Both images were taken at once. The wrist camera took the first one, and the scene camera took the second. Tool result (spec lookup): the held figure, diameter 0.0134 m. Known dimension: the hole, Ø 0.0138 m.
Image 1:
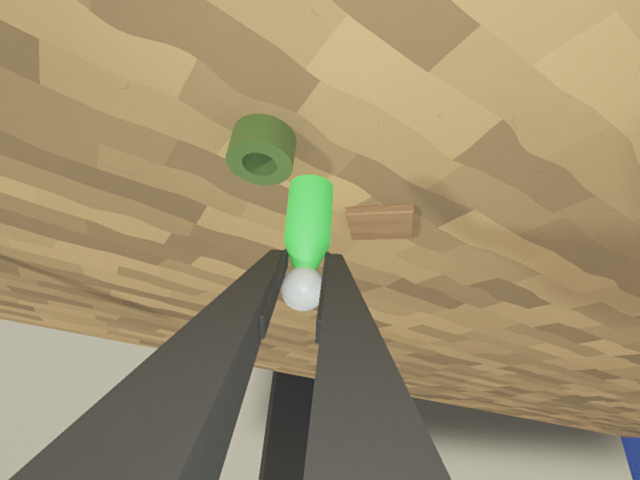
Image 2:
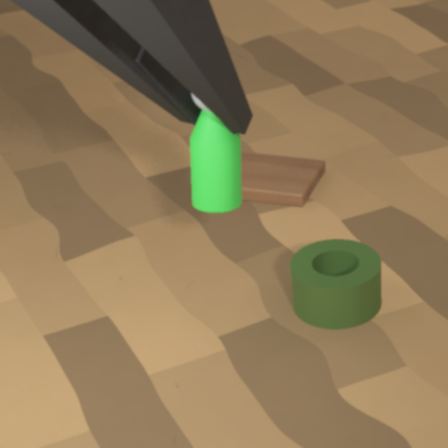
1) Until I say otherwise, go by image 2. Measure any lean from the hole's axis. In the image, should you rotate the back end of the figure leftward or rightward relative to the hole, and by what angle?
Leftward, 3°

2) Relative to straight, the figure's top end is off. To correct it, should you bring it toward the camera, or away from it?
toward

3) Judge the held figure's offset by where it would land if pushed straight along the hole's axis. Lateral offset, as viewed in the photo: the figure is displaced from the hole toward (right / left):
Left

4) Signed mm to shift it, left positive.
-32.0 mm

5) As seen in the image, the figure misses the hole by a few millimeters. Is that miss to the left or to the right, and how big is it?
To the left, 32.0 mm

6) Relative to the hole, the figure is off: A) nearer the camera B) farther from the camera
A

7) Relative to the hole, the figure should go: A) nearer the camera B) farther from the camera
B

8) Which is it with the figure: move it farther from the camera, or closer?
Move it farther from the camera, 6.8 mm.
